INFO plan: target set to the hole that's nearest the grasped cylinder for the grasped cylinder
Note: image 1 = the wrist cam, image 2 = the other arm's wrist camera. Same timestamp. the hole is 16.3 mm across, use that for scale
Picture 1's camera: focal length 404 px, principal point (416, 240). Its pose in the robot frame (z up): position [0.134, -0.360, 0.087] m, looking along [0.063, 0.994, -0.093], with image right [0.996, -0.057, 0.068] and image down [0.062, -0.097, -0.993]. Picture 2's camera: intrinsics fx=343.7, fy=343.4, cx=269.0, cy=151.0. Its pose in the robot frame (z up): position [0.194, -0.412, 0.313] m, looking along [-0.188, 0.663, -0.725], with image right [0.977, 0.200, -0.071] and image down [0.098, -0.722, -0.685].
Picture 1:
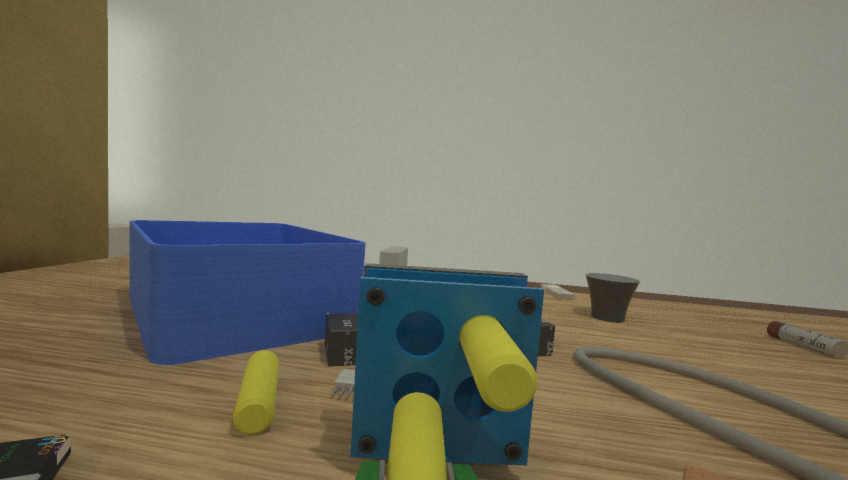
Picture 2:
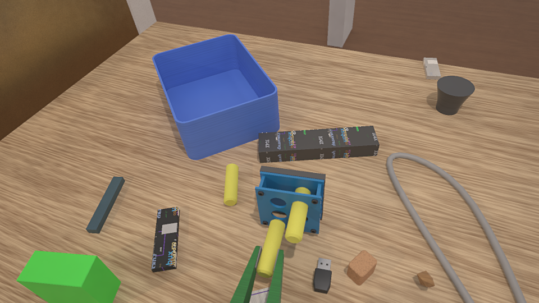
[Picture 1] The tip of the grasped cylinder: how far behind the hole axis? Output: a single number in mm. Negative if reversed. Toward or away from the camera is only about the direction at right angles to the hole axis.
+2.2
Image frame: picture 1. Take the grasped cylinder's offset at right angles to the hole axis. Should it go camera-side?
Yes.
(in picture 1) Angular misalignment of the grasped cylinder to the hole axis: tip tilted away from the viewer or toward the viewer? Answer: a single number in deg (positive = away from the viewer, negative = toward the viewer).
-3
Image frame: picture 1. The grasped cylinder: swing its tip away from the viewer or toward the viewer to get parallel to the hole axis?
Away
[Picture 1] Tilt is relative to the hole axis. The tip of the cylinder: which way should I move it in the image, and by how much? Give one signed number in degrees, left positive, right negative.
2°
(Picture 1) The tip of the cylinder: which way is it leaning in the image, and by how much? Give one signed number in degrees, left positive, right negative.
-2°
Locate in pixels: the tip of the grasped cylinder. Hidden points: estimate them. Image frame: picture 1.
(417, 411)
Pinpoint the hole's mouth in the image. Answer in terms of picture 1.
(416, 395)
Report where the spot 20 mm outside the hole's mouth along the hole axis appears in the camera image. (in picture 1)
(417, 428)
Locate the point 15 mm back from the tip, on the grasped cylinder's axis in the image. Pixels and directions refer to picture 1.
(417, 441)
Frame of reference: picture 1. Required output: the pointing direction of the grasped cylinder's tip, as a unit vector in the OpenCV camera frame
[0.01, -0.14, 0.99]
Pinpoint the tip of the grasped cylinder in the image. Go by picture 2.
(278, 222)
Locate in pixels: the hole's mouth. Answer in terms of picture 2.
(279, 215)
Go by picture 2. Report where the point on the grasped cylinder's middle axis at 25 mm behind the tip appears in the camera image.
(271, 245)
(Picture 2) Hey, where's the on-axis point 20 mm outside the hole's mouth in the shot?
(274, 232)
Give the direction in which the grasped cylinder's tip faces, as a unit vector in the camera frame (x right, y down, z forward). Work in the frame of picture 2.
[0.26, -0.75, 0.61]
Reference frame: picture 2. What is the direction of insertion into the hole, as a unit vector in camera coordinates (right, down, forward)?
[0.23, -0.72, 0.66]
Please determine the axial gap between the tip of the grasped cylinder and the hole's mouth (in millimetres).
6.8
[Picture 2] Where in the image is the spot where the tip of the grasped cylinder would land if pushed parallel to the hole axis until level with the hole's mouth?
(279, 216)
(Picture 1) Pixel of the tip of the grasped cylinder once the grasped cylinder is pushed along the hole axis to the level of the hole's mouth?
(417, 401)
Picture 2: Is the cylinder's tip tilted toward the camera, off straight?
Yes.
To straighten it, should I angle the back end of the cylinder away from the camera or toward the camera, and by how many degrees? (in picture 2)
Toward the camera, 3 degrees
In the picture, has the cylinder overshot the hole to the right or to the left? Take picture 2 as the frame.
It has overshot to the right.
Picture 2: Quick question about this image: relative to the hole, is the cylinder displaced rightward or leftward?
It's displaced rightward.
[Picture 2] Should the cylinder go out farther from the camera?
No
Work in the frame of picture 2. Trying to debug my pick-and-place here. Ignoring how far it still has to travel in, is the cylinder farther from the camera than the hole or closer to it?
Farther
